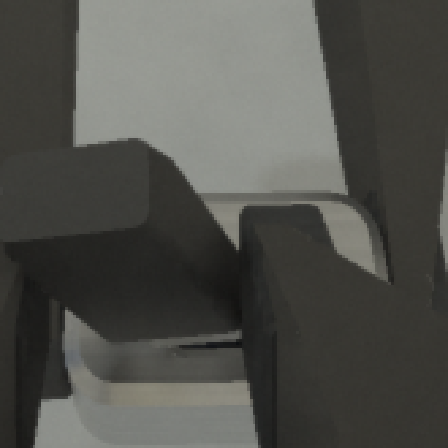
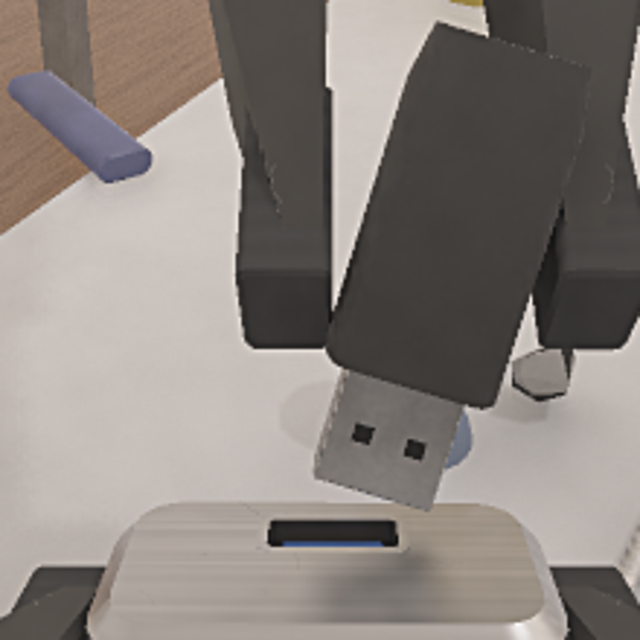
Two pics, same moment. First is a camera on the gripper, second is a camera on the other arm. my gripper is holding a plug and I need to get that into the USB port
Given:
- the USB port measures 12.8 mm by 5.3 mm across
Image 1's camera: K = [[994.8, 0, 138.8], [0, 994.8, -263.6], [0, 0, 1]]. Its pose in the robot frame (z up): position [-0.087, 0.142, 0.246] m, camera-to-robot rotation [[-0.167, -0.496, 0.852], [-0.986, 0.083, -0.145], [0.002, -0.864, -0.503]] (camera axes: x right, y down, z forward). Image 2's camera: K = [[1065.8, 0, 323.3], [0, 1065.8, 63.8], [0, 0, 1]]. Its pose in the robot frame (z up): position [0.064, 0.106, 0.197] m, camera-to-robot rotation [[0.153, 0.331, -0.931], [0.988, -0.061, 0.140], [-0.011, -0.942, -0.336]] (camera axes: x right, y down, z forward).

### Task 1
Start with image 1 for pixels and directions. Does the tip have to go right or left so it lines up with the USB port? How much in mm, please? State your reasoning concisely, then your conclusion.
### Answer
Tip at (199, 322), USB port at (227, 324)
Gap along the axis ≈ 4.4 mm
Pushed straight in, it lands at (198, 332)
Its miss has a component of 29.6 px left
Scale that way ≈ 7.91 px/mm
Offset = 29.6 / 7.91 = 3.7 mm
Final answer: 3.7 mm right
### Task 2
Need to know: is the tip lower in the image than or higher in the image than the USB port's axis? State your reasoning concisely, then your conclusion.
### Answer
Tip at (199, 322), USB port at (227, 324)
Gap along the axis ≈ 4.4 mm
Pushed straight in, it lands at (198, 332)
Its miss has a component of 8.4 px down in the image
Scale that way ≈ 8.95 px/mm
Offset = 8.4 / 8.95 = 0.9 mm
Final answer: Lower
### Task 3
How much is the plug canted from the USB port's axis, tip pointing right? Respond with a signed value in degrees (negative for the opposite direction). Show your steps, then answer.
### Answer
Tip at (199, 322)
30 mm back along its center line: (124, 244)
If it were straight, that would be at (211, 240)
The difference has a component of 86.2 px left
At about 9.81 px/mm, that's 86.2 / 9.81 = 8.8 mm
Its rear end leans asin(8.8 / 30) = 17° that way, so its tip points right
Final answer: 17
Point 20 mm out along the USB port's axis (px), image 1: (238, 274)
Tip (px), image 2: (370, 485)
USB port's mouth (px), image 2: (332, 533)
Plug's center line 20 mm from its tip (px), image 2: (431, 296)
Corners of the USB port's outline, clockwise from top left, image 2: (269, 519), (396, 520), (399, 547), (266, 547)
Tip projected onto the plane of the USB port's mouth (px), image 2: (370, 528)
